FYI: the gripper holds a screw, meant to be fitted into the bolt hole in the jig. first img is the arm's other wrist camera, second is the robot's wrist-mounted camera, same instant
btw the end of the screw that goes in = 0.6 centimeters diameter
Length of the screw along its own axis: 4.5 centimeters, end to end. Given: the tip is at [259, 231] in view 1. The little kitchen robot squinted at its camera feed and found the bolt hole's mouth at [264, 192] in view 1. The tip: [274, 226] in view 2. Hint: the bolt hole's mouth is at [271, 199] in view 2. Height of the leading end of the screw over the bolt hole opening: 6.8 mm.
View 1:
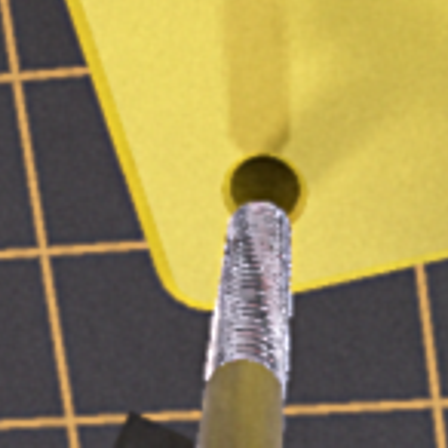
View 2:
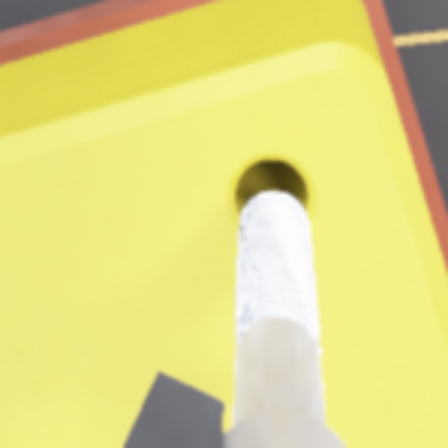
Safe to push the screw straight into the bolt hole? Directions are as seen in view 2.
Yes. It's lined up and straight, so push it straight in.

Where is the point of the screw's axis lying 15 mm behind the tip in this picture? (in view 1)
[250, 328]

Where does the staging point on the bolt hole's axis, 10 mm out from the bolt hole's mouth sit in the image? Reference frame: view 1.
[259, 247]

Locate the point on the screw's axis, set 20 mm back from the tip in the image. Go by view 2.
[277, 335]

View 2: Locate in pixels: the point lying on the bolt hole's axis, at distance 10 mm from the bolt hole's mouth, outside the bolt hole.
[273, 244]

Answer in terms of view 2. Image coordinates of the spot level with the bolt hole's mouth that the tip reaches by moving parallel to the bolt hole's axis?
[273, 196]

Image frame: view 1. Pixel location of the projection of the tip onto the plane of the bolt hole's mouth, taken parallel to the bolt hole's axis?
[263, 194]
